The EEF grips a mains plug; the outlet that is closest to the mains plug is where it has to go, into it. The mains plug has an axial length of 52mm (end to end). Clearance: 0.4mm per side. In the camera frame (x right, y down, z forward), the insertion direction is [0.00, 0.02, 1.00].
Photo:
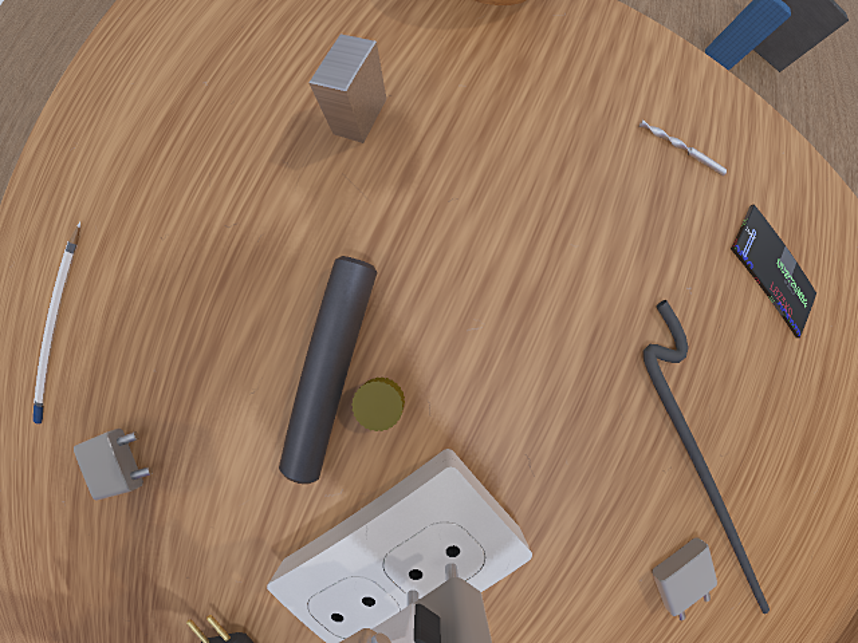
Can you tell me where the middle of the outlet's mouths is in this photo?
(434, 563)

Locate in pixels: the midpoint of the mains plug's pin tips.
(431, 580)

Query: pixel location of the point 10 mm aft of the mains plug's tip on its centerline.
(432, 598)

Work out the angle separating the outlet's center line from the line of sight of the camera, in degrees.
34

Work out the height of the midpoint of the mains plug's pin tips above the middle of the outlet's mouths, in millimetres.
16.8

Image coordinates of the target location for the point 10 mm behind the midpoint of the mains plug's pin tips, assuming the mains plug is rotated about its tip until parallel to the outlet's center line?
(431, 596)

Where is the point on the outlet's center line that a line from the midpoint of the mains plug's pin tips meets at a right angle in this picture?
(434, 587)

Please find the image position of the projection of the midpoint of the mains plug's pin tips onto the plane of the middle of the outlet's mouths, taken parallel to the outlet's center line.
(431, 557)

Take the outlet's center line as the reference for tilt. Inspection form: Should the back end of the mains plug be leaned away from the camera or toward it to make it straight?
The back end should be leaned 5° toward the camera.

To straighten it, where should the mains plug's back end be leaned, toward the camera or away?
It should be leaned toward the camera.

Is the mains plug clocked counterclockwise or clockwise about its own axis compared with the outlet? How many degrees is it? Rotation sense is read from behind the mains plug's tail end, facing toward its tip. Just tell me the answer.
6 deg counterclockwise

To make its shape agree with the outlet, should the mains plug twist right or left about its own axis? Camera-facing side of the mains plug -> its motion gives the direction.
right

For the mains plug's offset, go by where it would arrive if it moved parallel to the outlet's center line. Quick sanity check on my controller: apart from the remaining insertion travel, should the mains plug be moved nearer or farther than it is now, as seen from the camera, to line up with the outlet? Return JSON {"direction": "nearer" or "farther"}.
{"direction": "farther"}

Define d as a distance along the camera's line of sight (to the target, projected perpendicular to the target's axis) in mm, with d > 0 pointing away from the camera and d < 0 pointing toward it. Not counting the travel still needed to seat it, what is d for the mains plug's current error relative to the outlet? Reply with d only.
-3.3
